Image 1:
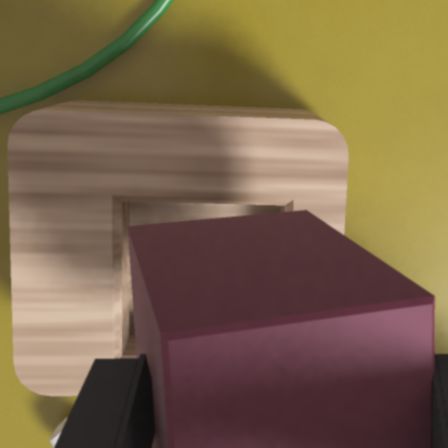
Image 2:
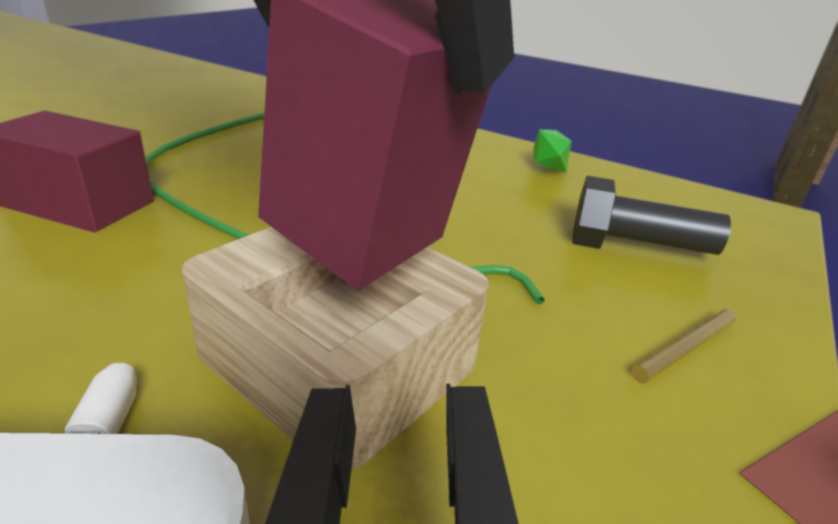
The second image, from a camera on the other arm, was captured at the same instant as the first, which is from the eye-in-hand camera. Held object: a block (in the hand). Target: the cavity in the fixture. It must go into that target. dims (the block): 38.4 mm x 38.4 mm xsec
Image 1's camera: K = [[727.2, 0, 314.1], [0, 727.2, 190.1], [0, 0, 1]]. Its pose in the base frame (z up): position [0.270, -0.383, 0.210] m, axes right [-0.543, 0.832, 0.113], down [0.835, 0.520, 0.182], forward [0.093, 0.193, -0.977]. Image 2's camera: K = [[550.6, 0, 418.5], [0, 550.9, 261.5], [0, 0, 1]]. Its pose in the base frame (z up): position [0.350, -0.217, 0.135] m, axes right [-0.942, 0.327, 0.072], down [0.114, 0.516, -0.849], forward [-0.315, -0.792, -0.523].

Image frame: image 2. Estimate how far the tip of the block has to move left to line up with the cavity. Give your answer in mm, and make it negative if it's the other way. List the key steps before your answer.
Tip at (353, 230), cavity at (335, 287)
Gap along the axis ≈ 21.8 mm
Pushed straight in, it lands at (352, 290)
Its miss has a component of 17.8 px right
Scale that way ≈ 3.2 px/mm
Offset = 17.8 / 3.2 = 5.6 mm
Answer: 5.6
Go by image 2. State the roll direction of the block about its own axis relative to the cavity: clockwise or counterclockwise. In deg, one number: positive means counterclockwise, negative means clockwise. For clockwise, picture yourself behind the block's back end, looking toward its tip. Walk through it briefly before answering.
Across its tip, its midline runs from (309, 199) to (401, 262)
Matched to the cavity, that would run from (313, 198) to (398, 264)
So it's rolled about 4° counterclockwise
Answer: 4
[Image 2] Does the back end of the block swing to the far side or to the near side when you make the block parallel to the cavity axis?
far side
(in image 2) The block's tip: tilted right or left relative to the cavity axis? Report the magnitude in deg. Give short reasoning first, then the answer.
Tip at (353, 230)
50 mm back along its center line: (385, 63)
If it were straight, that would be at (355, 51)
The difference has a component of 29.4 px right
At about 4.14 px/mm, that's 29.4 / 4.14 = 7.1 mm
Its back end leans asin(7.1 / 50) = 8° that way, so its tip points left
Answer: 8° left
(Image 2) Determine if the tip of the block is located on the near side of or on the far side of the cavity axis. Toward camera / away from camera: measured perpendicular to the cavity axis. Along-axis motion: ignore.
near side
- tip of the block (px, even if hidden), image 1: (223, 302)
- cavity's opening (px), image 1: (202, 283)
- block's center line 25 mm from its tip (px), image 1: (249, 345)
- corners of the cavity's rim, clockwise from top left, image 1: (120, 203), (285, 207), (279, 358), (120, 358)
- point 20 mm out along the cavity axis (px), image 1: (199, 311)
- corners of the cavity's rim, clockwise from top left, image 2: (244, 285), (338, 243), (422, 288), (330, 345)
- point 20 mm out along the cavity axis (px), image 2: (334, 231)
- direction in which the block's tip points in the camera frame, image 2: [-0.23, 0.76, 0.61]
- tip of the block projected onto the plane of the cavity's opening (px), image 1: (224, 273)
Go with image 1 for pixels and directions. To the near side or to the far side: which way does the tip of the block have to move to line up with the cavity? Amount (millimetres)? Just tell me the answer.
2.9 mm to the far side
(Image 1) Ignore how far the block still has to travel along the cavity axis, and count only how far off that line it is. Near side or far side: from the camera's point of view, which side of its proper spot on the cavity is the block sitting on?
Near side
